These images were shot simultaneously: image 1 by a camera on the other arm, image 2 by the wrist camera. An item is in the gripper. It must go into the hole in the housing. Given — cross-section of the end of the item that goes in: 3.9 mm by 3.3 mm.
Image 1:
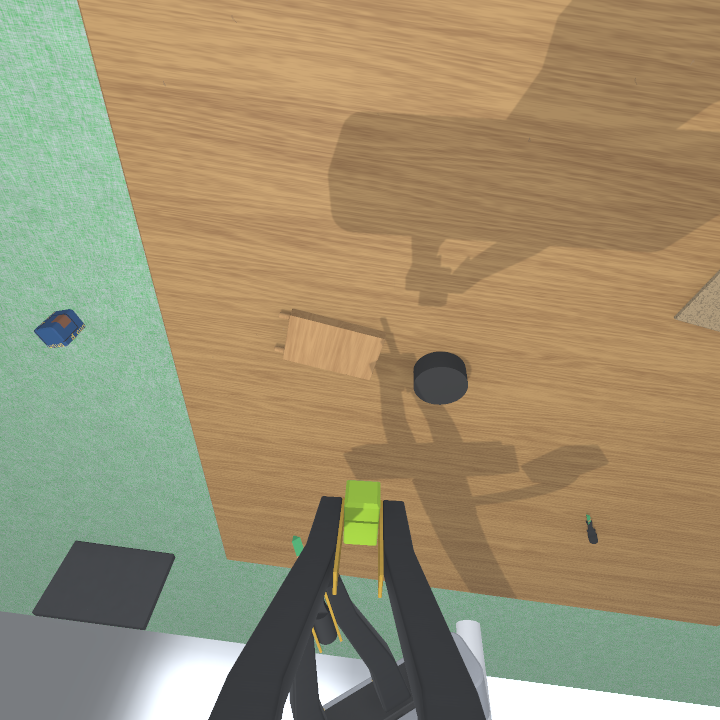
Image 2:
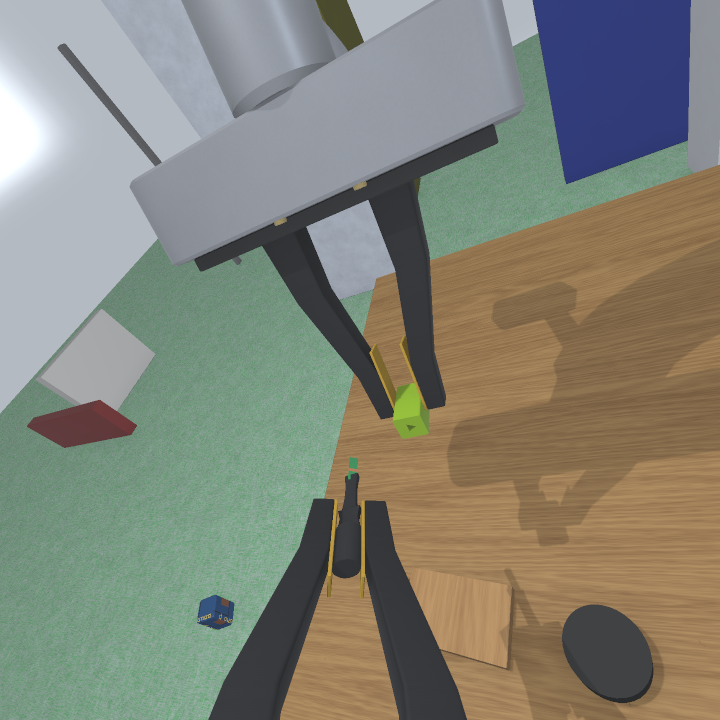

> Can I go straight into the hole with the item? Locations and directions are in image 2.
Not yet. Swing the item's rear end 6° left and 18° farther from the camera, pivoting on its tip. Roll it 3° counterclockwise, as seen from its rear end. Shift the item 23.3 mm right and 15.1 mm closer to the camera. Then push it straight in.
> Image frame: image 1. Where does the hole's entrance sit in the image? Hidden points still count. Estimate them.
(360, 530)
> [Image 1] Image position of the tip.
(295, 537)
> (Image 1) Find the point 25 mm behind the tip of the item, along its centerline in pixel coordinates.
(309, 581)
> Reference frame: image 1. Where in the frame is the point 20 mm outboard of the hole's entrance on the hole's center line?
(359, 558)
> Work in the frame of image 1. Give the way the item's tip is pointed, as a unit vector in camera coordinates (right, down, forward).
[-0.20, -0.92, -0.33]
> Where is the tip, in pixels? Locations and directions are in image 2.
(353, 459)
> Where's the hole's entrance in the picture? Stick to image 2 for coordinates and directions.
(410, 427)
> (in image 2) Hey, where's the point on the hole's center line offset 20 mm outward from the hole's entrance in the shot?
(407, 463)
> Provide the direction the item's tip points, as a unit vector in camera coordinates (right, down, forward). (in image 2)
[0.02, -0.35, 0.94]
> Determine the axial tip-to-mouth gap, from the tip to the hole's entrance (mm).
11.2
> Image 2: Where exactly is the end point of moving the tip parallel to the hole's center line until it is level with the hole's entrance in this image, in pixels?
(357, 440)
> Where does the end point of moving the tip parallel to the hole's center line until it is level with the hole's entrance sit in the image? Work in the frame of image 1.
(293, 521)
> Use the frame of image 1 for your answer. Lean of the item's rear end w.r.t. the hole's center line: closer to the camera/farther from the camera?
closer
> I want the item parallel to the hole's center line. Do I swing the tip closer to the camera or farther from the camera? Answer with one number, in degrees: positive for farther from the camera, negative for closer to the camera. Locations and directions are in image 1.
-15
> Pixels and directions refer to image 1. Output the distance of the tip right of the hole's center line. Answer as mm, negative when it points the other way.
-27.2
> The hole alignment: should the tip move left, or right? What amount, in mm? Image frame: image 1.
27.2 mm right
